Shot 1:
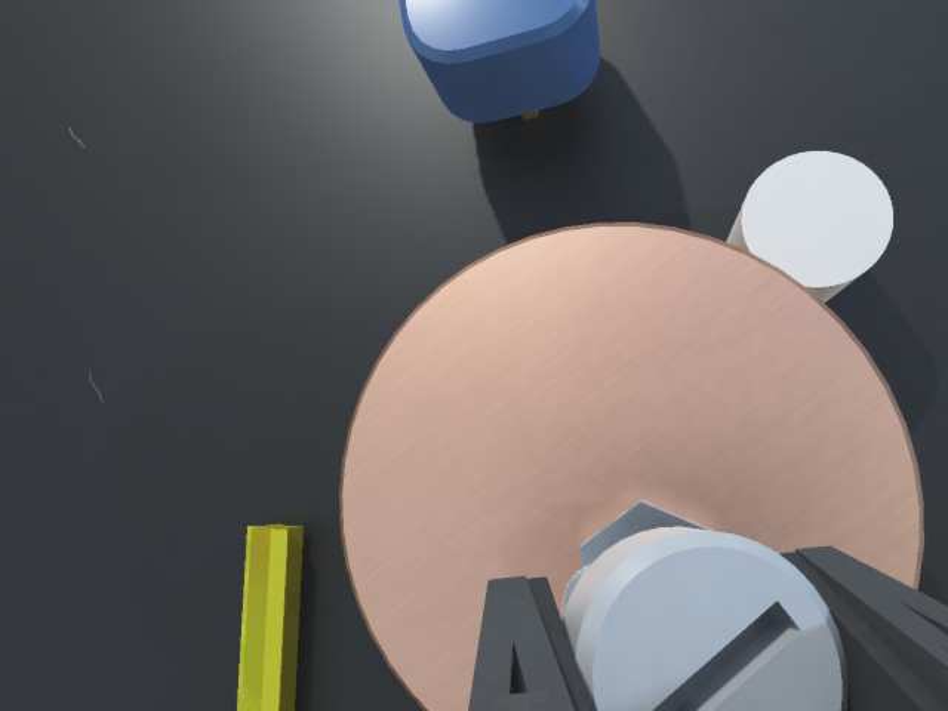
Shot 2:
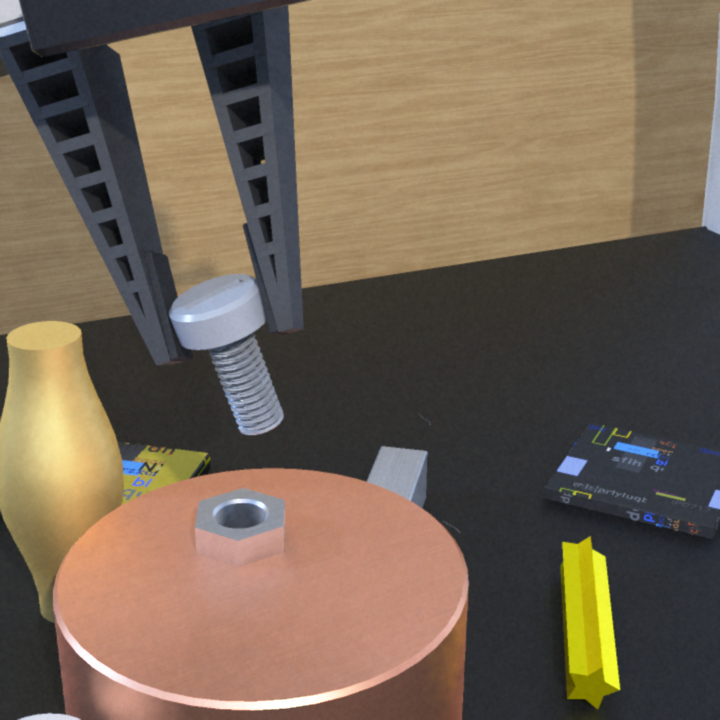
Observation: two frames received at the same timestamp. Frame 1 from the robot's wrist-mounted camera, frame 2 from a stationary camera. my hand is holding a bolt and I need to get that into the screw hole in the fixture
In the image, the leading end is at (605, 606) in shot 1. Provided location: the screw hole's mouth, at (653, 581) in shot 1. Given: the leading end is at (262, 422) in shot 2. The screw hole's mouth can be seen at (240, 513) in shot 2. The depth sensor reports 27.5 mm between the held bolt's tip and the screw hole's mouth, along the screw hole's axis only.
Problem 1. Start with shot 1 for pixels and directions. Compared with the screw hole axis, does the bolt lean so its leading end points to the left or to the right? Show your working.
Leading end at (605, 606)
30 mm back along its center line: (689, 660)
If it were straight, that would be at (592, 679)
The difference has a component of 98.5 px to the right
At about 11.59 px/mm, that's 98.5 / 11.59 = 8.5 mm
Its back end leans asin(8.5 / 30) = 16° that way, so its leading end points to the left
Answer: left
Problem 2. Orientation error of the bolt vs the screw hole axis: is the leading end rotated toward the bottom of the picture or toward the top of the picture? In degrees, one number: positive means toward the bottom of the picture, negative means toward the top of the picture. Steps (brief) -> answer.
Leading end at (605, 606)
30 mm back along its center line: (689, 660)
If it were straight, that would be at (592, 679)
The difference has a component of 21.7 px toward the top of the picture
At about 11.81 px/mm, that's 21.7 / 11.81 = 1.8 mm
Its back end leans asin(1.8 / 30) = 3° that way, so its leading end points toward the bottom of the picture
Answer: +3
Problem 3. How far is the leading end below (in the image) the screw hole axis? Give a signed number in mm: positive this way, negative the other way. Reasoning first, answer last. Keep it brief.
Leading end at (605, 606), screw hole at (653, 581)
Gap along the axis ≈ 27.5 mm
Pushed straight in, it lands at (612, 571)
Its miss has a component of 8.7 px toward the top of the picture
Scale that way ≈ 6.23 px/mm
Offset = 8.7 / 6.23 = 1.4 mm
Answer: -1.4
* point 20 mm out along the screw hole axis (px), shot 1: (656, 608)
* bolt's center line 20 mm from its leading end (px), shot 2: (235, 353)
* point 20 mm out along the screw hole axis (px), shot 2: (237, 445)
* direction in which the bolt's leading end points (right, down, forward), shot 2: [0.28, 0.86, 0.43]
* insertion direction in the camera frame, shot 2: [0.00, 0.91, 0.42]
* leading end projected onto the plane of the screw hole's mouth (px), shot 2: (265, 517)
